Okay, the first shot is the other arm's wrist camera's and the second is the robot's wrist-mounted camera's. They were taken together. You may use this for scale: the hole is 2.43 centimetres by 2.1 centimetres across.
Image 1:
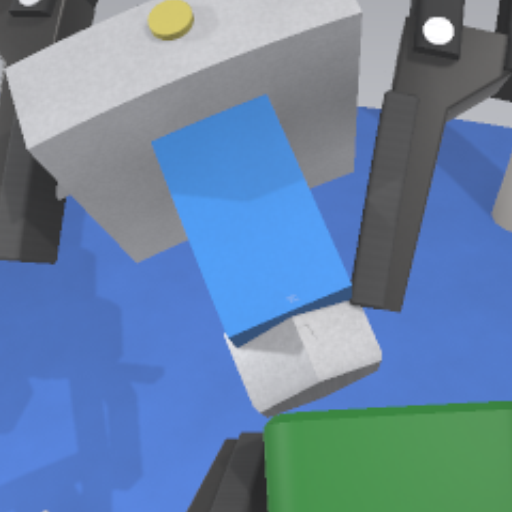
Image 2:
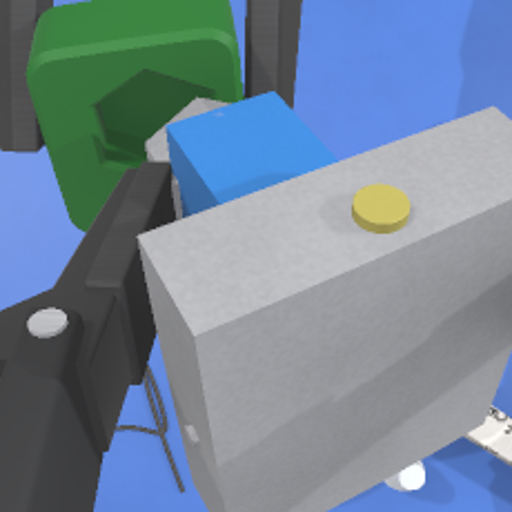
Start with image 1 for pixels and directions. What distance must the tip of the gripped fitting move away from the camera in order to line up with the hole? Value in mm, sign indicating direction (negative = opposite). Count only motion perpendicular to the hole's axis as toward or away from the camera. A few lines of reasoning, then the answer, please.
Image 1: tip at [321, 390], hole at [374, 419]
Image 2: tip at [201, 149], hole at [155, 129]
Let g be the gap along the axis, d the offset away from image 1's camera, and s the offset to the right in image 1
s ≈ -7.8 mm
In image 1 it looks 5.0 mm out along the axis: 1.0 g - 0.09 d = 5.0
In image 2 it looks 3.9 mm out along the axis: 0.63 g + 0.78 d + 0.05 s = 3.9
Solving: g = 5.1 mm, d = 1.4 mm
Answer: -1.4
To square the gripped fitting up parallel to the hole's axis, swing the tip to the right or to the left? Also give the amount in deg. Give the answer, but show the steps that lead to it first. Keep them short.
Tip at [321, 390]
50 mm back along its center line: [208, 122]
If it were straight, that would be at [308, 102]
The difference has a component of 99.9 px to the left
At about 5.88 px/mm, that's 99.9 / 5.88 = 17.0 mm
Its back end leans asin(17.0 / 50) = 20° that way, so its tip points to the right
Answer: left, 20 degrees
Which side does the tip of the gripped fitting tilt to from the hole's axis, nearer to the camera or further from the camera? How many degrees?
further, 2 degrees
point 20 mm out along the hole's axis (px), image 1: [366, 292]
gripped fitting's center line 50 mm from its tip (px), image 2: [355, 358]
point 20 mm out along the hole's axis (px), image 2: [159, 208]
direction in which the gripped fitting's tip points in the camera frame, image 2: [-0.52, -0.60, 0.60]
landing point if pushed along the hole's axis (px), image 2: [199, 131]
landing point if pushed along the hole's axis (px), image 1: [323, 423]
